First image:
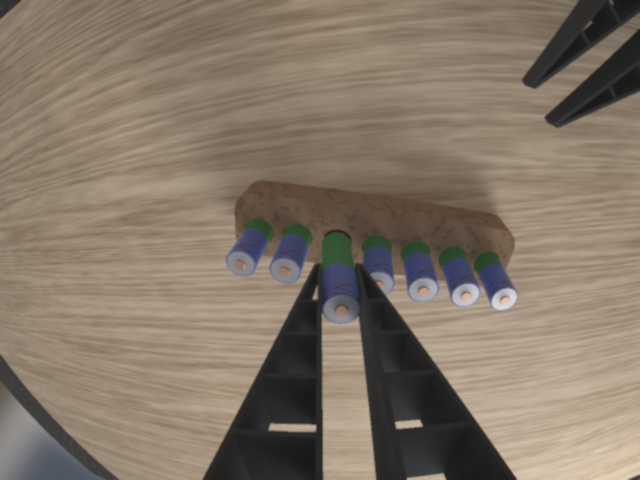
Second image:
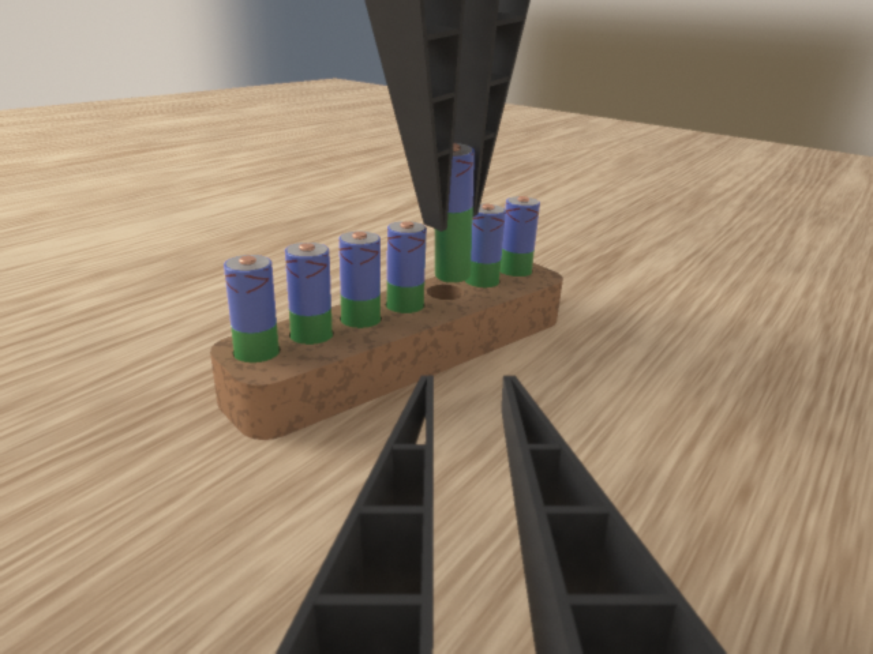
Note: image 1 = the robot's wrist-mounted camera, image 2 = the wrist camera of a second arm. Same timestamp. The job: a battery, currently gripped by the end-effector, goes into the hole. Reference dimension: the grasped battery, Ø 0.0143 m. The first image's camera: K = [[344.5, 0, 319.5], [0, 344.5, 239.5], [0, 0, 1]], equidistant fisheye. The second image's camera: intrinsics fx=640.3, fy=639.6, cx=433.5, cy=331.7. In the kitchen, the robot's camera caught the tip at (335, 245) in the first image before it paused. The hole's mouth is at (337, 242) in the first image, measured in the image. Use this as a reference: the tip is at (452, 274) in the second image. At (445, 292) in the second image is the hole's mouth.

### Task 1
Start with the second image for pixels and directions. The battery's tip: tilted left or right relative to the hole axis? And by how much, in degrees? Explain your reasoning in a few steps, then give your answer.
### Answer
Tip at (452, 274)
50 mm back along its center line: (453, 149)
If it were straight, that would be at (460, 145)
The difference has a component of 6.8 px left
At about 2.83 px/mm, that's 6.8 / 2.83 = 2.4 mm
Its rear end leans asin(2.4 / 50) = 3° that way, so its tip points right
Answer: right, 3°
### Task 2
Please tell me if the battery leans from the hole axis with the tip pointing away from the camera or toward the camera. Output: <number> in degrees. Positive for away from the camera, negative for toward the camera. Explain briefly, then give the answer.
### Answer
If it were straight, the battery would be seen about 67° from end-on
It's seen about 60° from end-on
Its rear end leans 67 - 60 = 7° toward the camera, so its tip points away from the camera
Answer: 7
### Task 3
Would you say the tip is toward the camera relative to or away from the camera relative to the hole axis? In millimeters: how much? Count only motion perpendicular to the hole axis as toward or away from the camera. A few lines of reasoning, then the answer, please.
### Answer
The second image: tip at (452, 274), hole at (445, 292)
The first image: tip at (335, 245), hole at (337, 242)
Let g be the gap along the axis, d the offset away from the second image's camera, and s the offset to the right in the second image
s ≈ 2.5 mm
In the second image it looks 7.0 mm out along the axis: 0.91 g + 0.41 d = 7.0
In the first image it looks -0.4 mm across the axis (right is positive): -0.66 d - 0.75 s = -0.4
Solving: g = 8.7 mm, d = -2.2 mm
Answer: toward, 2.2 mm
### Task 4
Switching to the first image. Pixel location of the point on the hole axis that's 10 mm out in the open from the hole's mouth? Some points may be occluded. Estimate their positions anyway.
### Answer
(335, 252)
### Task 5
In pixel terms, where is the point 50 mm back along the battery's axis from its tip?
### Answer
(341, 309)
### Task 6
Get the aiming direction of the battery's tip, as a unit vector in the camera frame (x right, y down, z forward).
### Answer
[0.00, -0.45, 0.89]
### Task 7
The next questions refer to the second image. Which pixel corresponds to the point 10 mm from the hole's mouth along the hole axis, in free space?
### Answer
(446, 268)
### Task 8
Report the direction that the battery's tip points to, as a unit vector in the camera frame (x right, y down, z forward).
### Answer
[0.01, 0.82, 0.57]
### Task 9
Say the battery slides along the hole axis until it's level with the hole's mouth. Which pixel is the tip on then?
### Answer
(451, 294)
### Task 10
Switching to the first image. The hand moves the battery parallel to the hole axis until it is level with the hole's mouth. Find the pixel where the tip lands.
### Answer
(337, 236)
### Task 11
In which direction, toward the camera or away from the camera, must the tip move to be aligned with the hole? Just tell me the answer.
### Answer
away
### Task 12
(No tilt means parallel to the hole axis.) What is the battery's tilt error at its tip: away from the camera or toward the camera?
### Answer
The tip is off by 3° away from the camera.
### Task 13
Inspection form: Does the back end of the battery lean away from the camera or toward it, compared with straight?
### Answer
The back end leans 3° toward the camera.
